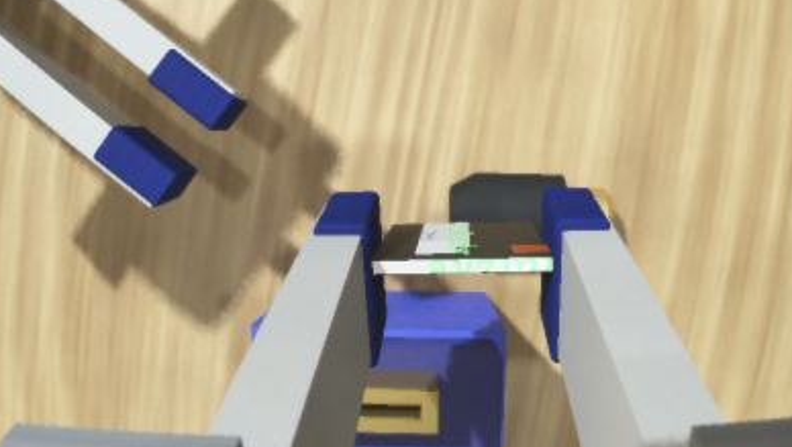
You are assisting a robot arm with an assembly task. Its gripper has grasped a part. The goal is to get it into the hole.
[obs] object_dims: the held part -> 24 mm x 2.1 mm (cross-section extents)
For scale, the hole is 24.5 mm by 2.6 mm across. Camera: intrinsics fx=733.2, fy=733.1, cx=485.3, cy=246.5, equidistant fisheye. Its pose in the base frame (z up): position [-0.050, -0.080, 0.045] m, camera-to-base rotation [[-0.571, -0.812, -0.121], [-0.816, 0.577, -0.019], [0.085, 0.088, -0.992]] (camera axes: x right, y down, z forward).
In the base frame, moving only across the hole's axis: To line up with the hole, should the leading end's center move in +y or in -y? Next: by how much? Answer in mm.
36.2 mm +y
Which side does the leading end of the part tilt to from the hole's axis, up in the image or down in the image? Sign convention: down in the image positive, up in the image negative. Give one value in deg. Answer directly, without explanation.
-5
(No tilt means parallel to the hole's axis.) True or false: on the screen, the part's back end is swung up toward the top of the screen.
False
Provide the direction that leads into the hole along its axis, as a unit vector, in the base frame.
[0.00, 0.00, -1.00]
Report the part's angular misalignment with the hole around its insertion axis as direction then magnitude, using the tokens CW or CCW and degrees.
CCW 3
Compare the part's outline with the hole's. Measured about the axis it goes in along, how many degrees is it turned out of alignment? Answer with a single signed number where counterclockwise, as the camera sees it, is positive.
+3 degrees
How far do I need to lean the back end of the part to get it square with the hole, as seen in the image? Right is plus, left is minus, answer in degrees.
3°
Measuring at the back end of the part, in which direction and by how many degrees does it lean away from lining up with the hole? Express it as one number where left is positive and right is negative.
+3°
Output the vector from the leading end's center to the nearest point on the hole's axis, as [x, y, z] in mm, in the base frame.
[-17.4, 36.2, 0.0]
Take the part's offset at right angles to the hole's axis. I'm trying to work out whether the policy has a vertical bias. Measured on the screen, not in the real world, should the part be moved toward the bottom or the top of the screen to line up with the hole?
Bottom
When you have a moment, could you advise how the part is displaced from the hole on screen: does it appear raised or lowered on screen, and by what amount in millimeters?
Raised, 35.0 mm
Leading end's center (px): (461, 228)
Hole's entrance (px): (357, 411)
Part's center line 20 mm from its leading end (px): (462, 249)
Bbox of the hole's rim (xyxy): [294, 402, 421, 418]
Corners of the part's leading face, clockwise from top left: (392, 224), (530, 221), (530, 233), (393, 235)
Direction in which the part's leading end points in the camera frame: [-0.04, -0.18, 0.98]
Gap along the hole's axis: 6.7 mm
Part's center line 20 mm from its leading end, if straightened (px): (468, 237)
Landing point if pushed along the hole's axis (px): (459, 226)
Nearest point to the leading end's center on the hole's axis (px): (354, 422)
